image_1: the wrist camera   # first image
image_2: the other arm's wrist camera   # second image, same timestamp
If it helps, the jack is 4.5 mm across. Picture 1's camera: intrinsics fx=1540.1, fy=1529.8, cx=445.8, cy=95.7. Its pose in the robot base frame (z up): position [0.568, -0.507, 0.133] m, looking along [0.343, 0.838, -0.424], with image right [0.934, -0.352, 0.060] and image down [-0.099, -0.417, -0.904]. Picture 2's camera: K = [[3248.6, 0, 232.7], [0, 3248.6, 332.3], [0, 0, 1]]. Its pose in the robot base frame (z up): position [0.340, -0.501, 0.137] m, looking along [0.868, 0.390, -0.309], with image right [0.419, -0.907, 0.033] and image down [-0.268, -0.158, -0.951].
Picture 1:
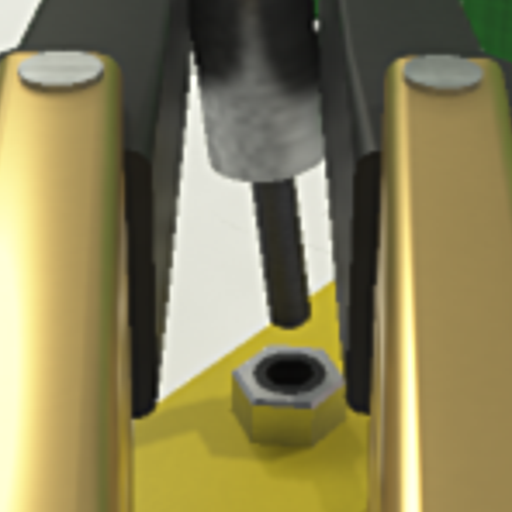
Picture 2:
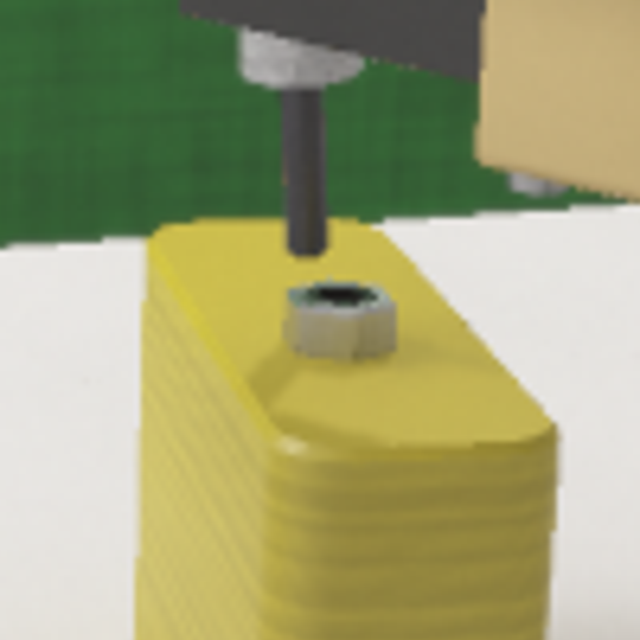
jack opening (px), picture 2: (341,295)
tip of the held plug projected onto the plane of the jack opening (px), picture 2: (306,285)
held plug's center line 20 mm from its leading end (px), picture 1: (266,132)
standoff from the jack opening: 2.9 mm
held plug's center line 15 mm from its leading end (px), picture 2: (302,99)
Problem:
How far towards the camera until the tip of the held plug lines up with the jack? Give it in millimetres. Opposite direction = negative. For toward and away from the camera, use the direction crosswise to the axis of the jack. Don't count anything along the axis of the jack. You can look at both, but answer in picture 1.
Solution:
4.1
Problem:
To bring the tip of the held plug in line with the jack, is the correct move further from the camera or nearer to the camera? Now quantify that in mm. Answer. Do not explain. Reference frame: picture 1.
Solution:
4.1 mm nearer
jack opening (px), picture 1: (289,373)
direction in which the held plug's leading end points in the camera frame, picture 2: [0.04, 0.92, 0.40]
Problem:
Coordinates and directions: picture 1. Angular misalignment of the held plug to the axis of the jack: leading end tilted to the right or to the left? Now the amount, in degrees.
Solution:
7° right
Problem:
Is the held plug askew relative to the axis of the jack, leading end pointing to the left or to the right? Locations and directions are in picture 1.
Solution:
right
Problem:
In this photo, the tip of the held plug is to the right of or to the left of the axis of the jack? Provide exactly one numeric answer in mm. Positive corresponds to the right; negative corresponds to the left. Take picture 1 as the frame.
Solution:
0.0
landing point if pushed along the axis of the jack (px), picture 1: (290,347)
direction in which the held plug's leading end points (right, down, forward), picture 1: [0.06, 0.90, 0.44]
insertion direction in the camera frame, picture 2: [-0.03, 0.95, 0.31]
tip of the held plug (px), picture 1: (291,321)
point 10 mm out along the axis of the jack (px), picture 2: (345,189)
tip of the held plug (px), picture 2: (307,254)
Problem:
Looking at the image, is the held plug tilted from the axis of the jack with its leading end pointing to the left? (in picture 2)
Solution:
no
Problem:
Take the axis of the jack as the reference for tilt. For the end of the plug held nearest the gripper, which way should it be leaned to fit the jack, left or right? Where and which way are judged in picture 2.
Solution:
right
